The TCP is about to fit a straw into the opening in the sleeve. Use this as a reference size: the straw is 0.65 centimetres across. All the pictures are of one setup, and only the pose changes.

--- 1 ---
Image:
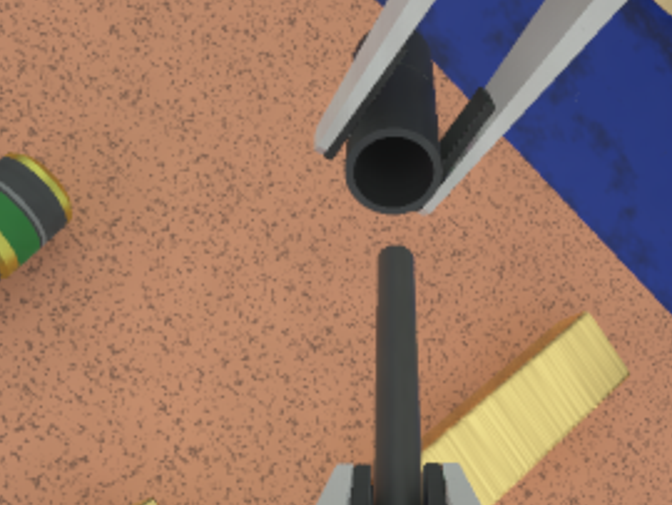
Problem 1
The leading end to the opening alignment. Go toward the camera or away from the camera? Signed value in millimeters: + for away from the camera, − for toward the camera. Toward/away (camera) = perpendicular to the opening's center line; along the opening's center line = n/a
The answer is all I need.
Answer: -3

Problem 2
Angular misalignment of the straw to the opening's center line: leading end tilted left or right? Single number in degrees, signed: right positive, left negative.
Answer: 0
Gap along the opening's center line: 27 mm

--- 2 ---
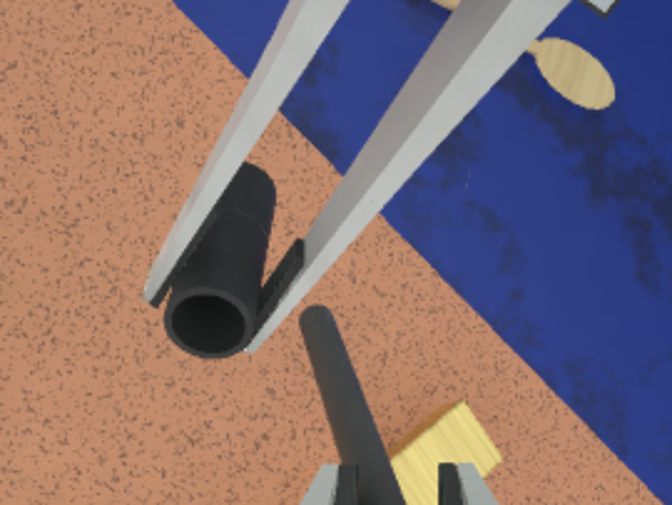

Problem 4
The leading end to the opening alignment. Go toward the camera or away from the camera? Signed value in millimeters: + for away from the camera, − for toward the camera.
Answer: 22

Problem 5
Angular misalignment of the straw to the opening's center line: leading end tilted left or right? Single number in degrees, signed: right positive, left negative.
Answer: -9
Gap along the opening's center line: 21 mm

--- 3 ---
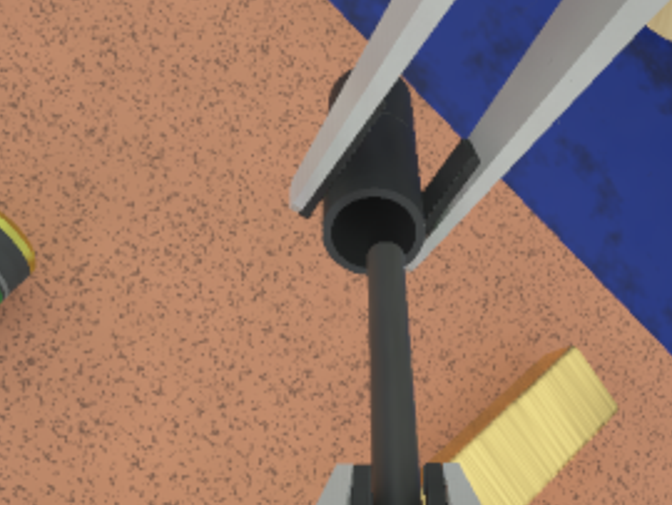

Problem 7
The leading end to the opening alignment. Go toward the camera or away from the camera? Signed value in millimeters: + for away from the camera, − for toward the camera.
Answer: 1

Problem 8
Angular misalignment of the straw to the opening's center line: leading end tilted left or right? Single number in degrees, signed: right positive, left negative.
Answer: 0
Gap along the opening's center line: 10 mm

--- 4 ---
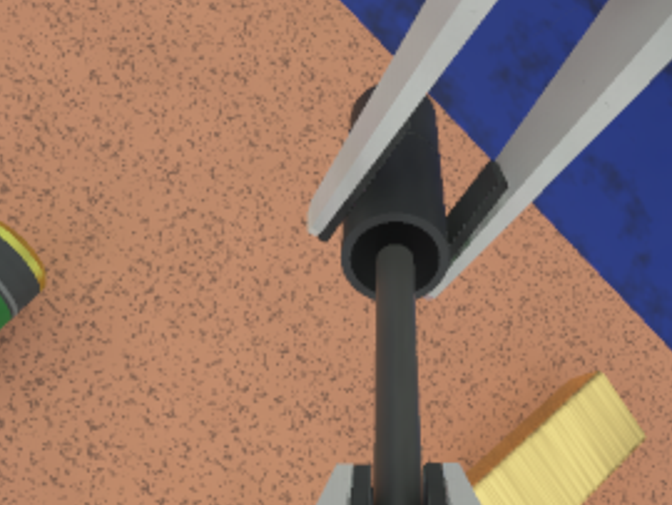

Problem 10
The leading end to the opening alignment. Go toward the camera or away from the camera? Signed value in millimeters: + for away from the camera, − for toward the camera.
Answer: 0

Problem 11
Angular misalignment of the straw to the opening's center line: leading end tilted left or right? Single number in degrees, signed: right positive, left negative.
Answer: 0
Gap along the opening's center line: 0 mm

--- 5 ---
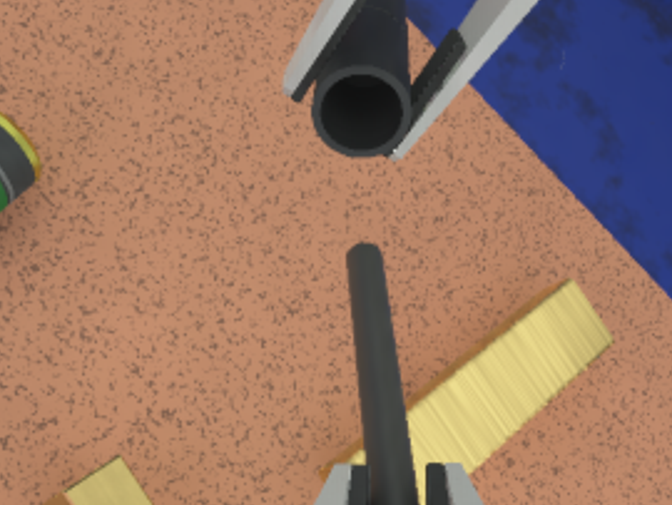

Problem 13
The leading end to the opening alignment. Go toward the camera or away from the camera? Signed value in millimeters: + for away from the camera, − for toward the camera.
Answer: -14

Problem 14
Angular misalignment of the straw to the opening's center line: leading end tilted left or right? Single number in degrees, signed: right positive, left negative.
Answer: -5
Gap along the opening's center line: 29 mm

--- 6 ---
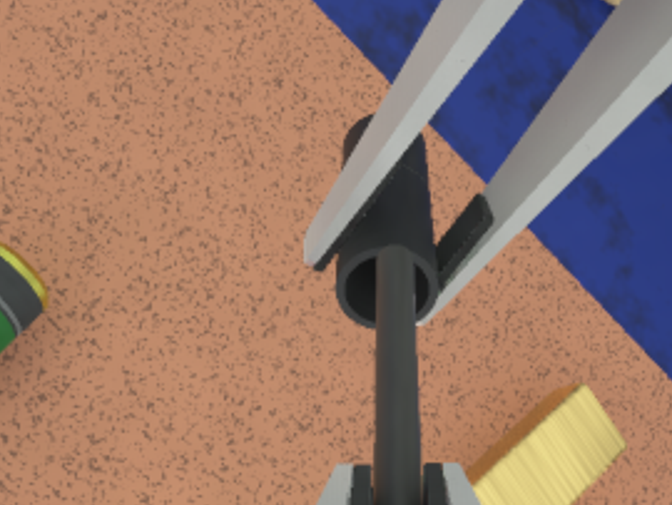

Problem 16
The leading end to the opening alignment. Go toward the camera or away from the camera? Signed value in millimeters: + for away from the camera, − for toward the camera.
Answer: 9

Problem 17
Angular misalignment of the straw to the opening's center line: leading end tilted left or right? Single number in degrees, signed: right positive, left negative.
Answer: 1
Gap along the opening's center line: 4 mm
